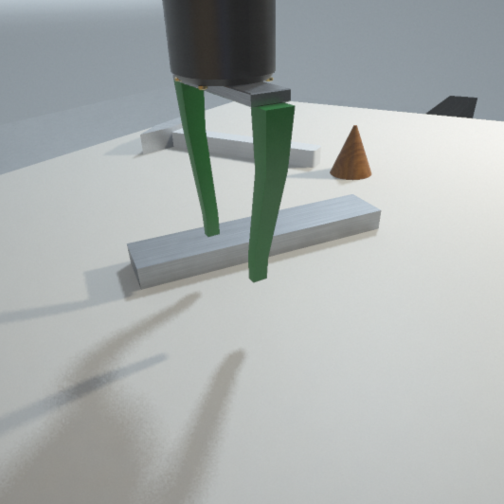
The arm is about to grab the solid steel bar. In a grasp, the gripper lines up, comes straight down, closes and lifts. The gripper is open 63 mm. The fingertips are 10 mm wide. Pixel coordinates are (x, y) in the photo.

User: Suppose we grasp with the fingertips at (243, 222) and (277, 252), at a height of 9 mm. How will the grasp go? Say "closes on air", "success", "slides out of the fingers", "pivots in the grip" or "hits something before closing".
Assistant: success
